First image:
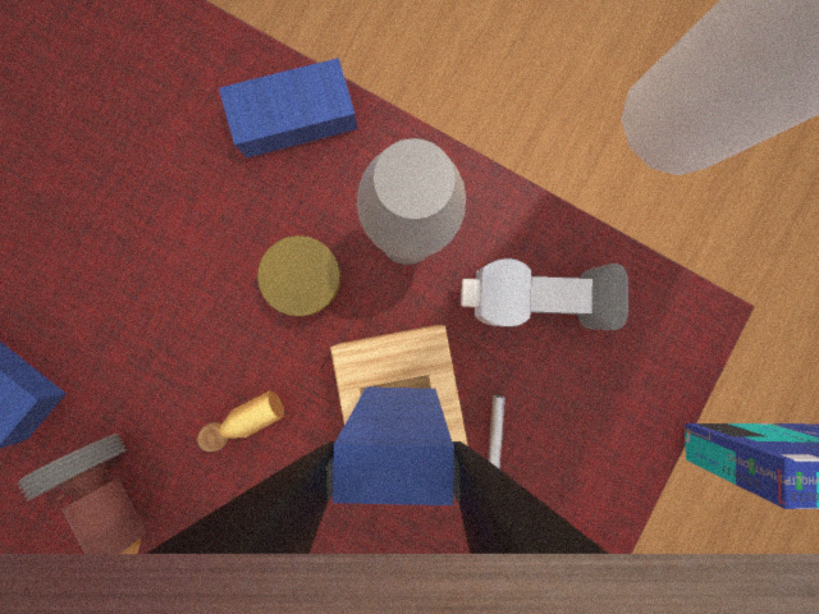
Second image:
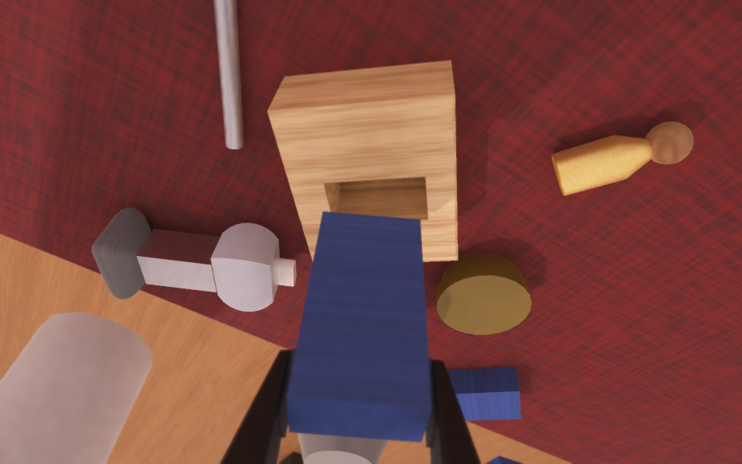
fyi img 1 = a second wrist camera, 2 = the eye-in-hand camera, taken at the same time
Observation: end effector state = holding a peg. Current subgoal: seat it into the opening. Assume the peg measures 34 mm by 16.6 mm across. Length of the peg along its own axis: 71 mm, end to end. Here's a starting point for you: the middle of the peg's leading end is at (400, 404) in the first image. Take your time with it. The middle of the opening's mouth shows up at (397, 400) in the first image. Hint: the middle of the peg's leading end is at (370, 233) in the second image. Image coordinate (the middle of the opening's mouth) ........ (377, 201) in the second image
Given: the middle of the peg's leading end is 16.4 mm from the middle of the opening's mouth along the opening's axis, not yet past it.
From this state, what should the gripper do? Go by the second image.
Twist the peg 12° counterclockwise, as seen from its tail end. Move the peg 2 mm closer to the camera. Then slide it straight in.
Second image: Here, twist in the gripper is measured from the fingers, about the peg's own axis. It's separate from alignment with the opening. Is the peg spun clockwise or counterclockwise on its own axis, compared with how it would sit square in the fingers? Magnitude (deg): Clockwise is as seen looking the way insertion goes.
Clockwise, 1°
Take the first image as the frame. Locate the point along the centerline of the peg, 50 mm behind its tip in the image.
(396, 445)
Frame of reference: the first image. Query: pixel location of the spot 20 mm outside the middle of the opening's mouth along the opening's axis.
(397, 410)
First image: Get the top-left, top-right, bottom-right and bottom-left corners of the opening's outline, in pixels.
(359, 388), (428, 374), (436, 412), (366, 426)
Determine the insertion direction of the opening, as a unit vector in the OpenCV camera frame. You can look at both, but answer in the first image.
[-0.04, 0.03, 1.00]
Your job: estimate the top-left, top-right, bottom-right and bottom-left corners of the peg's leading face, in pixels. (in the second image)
(322, 211), (420, 219), (414, 254), (322, 246)
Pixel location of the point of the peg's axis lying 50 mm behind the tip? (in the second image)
(362, 350)
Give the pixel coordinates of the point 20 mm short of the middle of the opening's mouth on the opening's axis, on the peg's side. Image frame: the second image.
(373, 237)
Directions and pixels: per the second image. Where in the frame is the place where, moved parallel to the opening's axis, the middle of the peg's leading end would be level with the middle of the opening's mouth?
(373, 204)
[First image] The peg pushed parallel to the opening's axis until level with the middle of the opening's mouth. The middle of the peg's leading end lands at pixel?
(400, 397)
